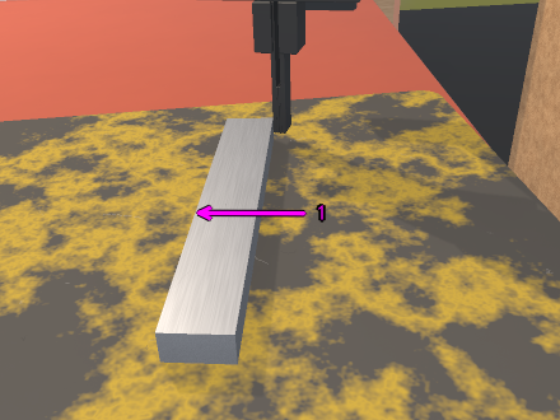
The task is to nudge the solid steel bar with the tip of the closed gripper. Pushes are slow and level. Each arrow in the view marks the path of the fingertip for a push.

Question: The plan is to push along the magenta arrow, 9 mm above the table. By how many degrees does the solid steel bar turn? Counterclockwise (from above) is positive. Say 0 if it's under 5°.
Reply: -12
